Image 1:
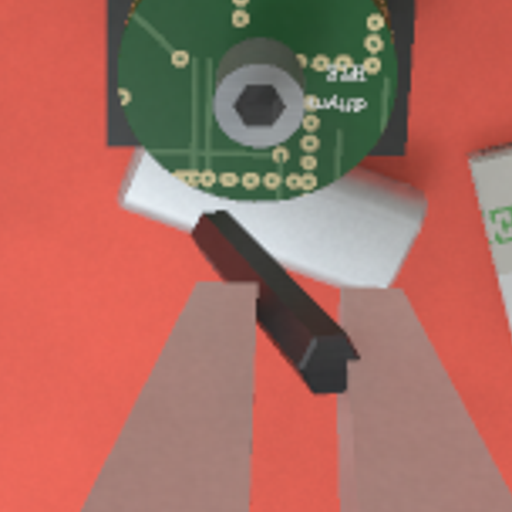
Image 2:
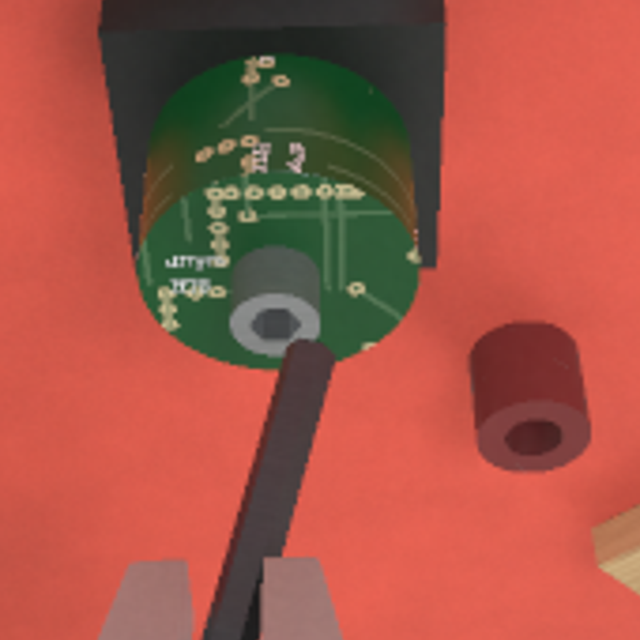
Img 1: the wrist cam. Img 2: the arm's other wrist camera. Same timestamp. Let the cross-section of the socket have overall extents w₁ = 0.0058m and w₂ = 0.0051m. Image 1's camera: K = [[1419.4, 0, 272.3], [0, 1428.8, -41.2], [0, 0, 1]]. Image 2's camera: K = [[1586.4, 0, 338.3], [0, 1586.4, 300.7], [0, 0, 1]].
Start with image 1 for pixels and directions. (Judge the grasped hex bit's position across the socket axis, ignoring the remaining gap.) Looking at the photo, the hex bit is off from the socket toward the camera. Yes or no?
No
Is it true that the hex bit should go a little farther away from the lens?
No
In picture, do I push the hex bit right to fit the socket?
Yes
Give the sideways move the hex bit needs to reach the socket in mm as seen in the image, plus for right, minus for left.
+4 mm
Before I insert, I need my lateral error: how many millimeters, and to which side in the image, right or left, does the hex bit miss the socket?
4 mm, left
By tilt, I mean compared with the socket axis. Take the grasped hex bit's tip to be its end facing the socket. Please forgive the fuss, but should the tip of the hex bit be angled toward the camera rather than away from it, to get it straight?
Yes
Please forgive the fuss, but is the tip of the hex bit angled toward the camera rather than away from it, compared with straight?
No
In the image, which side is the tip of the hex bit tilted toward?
Left
